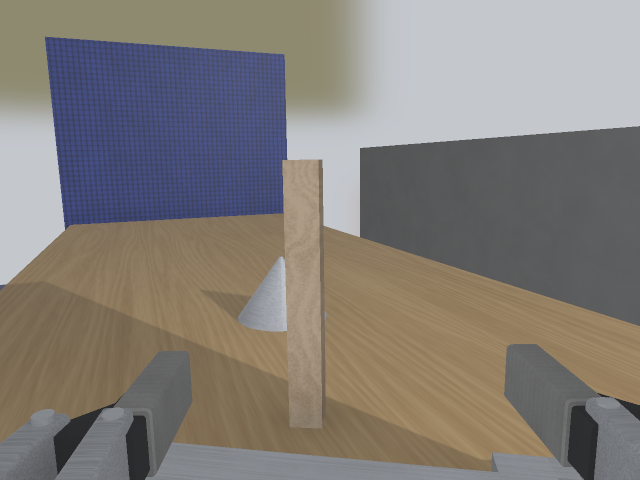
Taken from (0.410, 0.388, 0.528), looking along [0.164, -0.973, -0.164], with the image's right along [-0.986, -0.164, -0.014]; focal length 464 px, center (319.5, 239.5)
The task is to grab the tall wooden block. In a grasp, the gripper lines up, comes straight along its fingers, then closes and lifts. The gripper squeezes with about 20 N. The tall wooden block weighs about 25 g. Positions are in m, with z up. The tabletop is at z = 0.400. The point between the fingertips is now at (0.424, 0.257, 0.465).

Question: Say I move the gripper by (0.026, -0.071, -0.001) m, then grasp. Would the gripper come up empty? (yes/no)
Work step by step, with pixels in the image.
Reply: Open fingertips: (205, 305) and (411, 301)
Their height above the table: 0.064 m
Way in: clear.
Between the pads: nothing. They close 0.002 m short of it.
Answer: yes
